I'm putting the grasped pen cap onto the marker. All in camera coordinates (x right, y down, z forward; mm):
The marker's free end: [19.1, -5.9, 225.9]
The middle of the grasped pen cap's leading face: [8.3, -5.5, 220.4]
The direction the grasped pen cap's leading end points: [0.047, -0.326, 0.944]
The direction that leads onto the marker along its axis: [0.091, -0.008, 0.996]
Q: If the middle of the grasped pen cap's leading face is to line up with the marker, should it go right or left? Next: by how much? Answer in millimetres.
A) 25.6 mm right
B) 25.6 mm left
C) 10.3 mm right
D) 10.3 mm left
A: C

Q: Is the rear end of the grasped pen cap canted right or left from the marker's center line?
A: right

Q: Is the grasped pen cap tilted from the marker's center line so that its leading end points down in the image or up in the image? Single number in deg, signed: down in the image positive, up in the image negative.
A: -18.6
